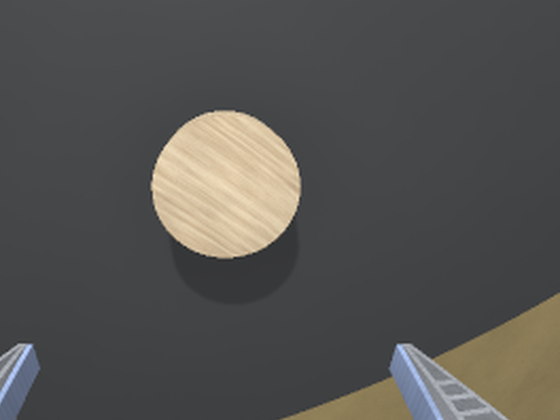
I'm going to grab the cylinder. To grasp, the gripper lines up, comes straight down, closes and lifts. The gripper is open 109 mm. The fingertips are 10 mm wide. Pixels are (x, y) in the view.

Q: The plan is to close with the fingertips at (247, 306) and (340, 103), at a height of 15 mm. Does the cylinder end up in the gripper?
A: No
